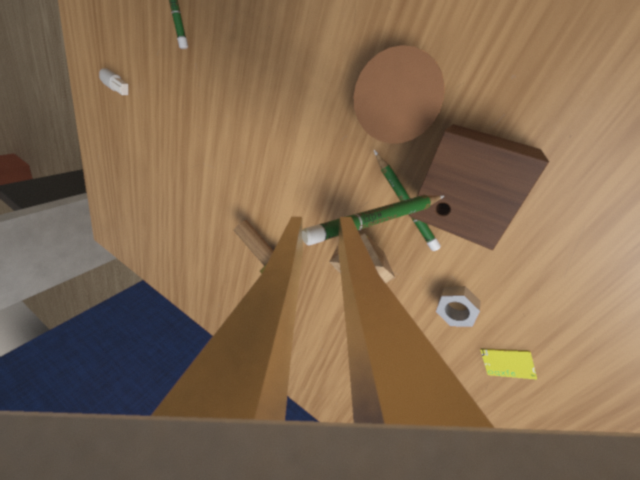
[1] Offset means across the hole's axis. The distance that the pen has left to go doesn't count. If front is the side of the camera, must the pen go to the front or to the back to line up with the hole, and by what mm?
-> To the back, 11 mm.
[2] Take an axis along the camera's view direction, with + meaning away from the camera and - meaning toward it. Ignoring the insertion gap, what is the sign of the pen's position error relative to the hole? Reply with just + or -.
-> -
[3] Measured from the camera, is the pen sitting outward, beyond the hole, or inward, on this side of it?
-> Inward
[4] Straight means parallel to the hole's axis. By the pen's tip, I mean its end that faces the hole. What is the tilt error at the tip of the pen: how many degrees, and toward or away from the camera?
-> 10° toward the camera
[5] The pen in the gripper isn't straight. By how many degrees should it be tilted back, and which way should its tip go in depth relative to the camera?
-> 10°, tip away from the camera
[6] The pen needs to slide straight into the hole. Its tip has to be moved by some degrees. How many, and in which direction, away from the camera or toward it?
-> 10 degrees, away from the camera.
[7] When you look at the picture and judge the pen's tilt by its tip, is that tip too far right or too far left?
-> The tip is too far right.
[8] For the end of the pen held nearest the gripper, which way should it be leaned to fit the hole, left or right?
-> right
